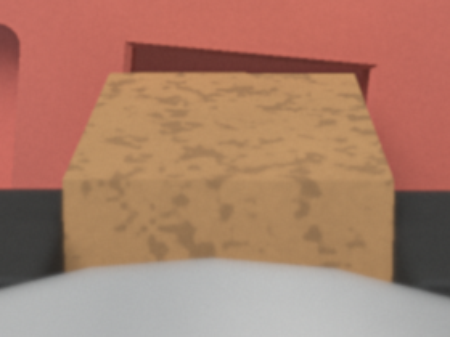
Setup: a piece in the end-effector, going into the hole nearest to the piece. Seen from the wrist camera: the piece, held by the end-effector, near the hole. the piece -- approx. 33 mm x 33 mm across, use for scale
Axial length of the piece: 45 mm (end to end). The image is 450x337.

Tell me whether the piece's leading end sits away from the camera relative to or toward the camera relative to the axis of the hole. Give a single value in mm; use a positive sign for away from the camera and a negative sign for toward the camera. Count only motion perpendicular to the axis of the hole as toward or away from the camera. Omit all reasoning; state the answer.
-0.2

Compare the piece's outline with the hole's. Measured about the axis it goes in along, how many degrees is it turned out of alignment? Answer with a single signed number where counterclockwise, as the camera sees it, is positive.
+5 degrees

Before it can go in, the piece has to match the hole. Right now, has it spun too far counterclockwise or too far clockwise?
counterclockwise

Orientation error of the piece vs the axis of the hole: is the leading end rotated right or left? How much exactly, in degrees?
0°

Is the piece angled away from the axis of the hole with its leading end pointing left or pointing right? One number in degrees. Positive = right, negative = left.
0

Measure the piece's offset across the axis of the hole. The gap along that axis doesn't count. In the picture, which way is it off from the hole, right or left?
left

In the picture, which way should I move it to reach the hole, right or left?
right
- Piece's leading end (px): (231, 190)
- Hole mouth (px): (240, 174)
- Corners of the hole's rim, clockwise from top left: (131, 48), (371, 71), (345, 296), (113, 274)
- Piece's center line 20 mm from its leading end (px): (230, 243)
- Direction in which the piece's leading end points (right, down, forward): [0.02, -0.17, 0.98]
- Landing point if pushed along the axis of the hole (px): (232, 172)
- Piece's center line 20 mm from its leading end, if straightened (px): (230, 243)
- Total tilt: 0°
